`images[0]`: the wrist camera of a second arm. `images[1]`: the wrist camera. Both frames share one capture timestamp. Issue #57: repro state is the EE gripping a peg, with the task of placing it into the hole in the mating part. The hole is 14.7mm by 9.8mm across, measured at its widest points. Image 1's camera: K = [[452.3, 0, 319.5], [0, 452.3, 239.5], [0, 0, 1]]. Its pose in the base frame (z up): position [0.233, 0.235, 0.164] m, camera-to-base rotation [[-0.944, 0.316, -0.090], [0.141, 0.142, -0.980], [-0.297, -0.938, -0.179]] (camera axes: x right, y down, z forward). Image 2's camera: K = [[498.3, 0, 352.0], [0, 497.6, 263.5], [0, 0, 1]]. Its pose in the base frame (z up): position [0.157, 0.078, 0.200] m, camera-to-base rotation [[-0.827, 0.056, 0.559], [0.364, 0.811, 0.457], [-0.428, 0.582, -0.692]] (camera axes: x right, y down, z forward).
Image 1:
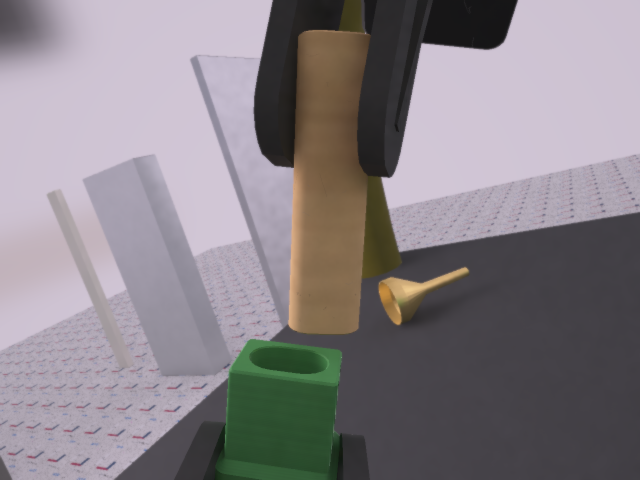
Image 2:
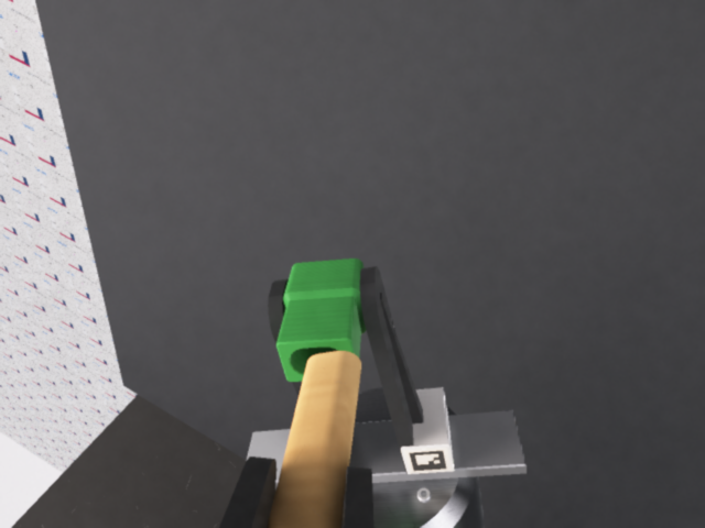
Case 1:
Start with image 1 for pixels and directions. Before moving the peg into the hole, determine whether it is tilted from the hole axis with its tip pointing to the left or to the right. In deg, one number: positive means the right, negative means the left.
2.6
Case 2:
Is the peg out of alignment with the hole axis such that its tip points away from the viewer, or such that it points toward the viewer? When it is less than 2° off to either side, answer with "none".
none
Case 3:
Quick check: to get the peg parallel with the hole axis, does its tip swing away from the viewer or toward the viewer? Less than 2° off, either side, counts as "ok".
ok
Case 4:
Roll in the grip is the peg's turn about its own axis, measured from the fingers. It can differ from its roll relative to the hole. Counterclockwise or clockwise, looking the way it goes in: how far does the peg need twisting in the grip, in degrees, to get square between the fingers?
clockwise, 22.2 degrees
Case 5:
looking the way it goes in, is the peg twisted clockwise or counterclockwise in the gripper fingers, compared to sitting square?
counterclockwise
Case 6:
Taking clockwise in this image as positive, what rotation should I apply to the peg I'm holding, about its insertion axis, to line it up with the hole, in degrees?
+9.8°
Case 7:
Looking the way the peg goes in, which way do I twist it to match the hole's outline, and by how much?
Clockwise, 9.8°
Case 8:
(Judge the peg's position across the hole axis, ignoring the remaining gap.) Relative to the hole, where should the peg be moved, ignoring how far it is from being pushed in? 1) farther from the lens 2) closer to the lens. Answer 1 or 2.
2
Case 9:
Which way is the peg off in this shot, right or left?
It's off to the right.
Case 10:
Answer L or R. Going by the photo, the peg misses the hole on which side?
R
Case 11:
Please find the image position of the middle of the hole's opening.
x=289, y=359
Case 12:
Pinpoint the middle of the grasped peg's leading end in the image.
x=323, y=326
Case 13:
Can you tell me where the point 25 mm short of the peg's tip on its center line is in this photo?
x=329, y=198
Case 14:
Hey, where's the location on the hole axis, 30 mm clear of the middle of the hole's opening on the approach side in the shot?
x=302, y=200
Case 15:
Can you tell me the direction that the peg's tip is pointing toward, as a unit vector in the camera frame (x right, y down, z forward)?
[-0.04, 0.98, 0.19]
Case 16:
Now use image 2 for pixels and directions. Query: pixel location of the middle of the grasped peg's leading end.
x=334, y=364
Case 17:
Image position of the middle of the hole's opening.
x=317, y=361
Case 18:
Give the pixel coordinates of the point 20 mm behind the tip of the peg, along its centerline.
x=321, y=433
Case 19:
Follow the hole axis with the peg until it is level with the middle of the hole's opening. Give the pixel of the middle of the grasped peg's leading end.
x=336, y=348
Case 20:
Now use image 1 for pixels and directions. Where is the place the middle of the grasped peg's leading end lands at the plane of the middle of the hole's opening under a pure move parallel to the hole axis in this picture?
x=321, y=352
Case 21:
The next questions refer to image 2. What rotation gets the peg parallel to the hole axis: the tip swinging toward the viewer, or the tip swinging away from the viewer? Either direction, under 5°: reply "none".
none
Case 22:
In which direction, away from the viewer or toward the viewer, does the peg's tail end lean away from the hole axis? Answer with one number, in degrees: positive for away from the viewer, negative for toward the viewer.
1.0
